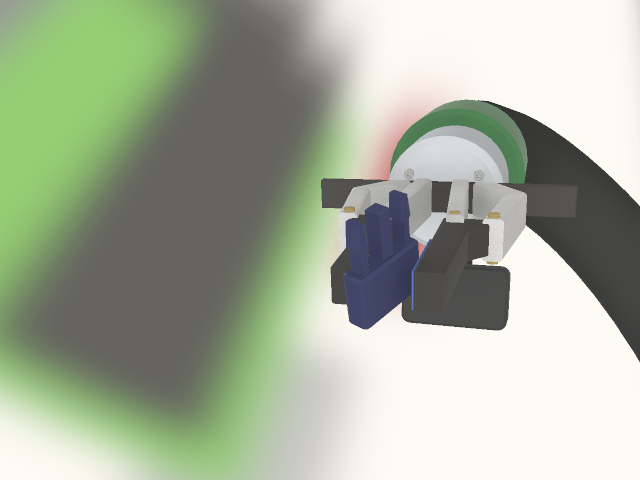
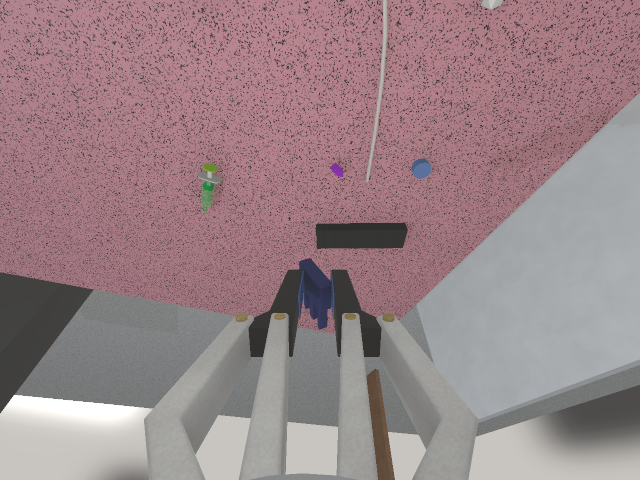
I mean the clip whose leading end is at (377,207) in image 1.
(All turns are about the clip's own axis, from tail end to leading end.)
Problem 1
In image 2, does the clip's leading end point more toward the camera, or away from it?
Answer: away
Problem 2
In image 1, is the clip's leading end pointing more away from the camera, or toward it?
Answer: toward
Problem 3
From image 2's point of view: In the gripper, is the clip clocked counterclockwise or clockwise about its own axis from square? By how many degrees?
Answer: 28° counterclockwise
